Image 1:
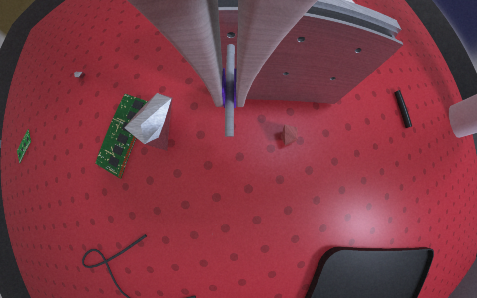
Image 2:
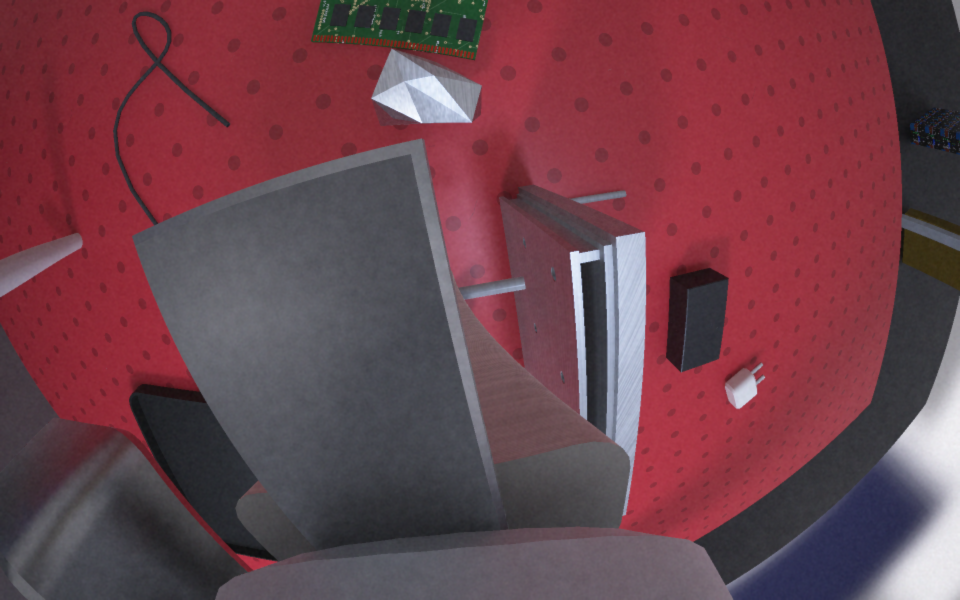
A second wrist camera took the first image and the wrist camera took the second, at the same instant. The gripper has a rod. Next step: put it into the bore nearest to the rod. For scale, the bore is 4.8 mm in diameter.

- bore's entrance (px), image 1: (230, 35)
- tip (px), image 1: (230, 46)
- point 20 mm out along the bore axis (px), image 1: (230, 61)
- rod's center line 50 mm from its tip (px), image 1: (229, 135)
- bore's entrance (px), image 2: (553, 274)
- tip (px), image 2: (524, 282)
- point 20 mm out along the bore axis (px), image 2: (494, 286)
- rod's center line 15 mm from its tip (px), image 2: (478, 290)
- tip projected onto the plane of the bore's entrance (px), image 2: (555, 276)
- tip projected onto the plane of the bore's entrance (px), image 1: (231, 33)

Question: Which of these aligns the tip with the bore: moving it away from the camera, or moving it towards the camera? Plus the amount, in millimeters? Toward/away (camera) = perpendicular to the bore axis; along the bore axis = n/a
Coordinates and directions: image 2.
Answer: away, 1.5 mm

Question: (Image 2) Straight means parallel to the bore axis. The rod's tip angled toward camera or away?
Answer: toward

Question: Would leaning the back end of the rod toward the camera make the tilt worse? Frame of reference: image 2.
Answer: No

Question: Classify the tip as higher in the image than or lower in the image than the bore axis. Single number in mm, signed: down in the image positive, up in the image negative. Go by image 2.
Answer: +0.8

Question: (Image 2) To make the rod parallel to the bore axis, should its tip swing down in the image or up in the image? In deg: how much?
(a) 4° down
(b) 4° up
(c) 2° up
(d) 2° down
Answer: c

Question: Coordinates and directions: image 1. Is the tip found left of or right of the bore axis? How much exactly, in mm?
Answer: right, 0.1 mm

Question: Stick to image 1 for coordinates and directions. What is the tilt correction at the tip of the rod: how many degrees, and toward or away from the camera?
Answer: 5° away from the camera

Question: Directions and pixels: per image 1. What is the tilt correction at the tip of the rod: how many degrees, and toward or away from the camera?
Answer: 5° away from the camera
